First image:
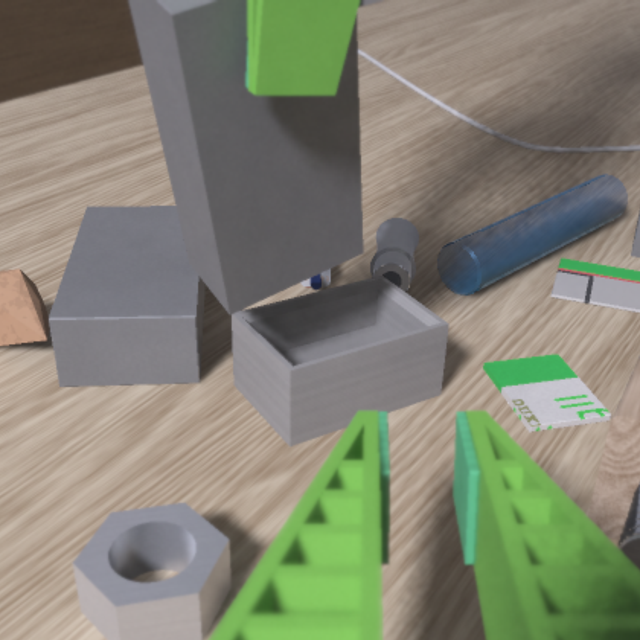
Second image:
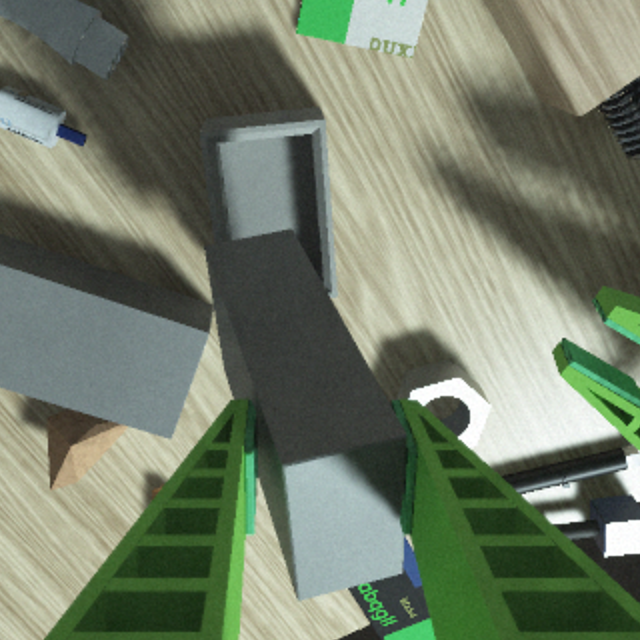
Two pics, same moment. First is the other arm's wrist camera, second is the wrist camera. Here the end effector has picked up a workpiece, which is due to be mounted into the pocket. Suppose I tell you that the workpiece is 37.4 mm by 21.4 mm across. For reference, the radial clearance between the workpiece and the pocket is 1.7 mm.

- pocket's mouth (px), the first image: (340, 318)
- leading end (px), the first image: (276, 259)
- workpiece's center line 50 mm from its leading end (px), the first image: (253, 80)
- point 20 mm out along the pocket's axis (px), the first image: (343, 249)
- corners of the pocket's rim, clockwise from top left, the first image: (249, 315), (378, 282), (430, 321), (295, 360)
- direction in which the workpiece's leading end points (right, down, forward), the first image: [0.01, 0.65, 0.76]
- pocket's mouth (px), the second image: (271, 218)
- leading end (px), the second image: (255, 301)
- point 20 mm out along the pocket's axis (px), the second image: (272, 241)
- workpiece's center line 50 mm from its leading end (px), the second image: (310, 432)
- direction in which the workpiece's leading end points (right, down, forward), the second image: [-0.24, -0.59, 0.77]
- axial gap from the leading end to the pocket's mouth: 18.2 mm
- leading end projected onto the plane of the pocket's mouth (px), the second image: (256, 277)
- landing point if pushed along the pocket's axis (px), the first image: (277, 323)

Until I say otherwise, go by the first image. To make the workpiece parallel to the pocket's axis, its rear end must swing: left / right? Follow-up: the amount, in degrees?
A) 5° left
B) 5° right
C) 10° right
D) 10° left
B

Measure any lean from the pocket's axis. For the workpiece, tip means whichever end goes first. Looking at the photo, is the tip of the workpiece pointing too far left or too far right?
It's pointing too far right.

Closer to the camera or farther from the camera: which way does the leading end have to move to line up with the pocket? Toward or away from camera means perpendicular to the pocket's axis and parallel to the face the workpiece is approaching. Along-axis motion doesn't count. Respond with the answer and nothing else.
farther

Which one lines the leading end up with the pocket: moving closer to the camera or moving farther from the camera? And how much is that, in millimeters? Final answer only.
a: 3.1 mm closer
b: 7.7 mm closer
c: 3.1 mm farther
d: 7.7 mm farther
c

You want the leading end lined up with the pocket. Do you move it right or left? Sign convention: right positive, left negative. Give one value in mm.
+16.5

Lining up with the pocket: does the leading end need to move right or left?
right

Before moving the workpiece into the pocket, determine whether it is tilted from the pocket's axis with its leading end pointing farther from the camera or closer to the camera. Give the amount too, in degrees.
farther, 17°

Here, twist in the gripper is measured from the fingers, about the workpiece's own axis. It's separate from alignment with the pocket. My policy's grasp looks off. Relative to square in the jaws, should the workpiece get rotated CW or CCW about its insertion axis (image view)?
CW

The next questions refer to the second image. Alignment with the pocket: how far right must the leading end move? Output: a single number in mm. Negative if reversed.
+3.7

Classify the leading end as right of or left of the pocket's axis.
left
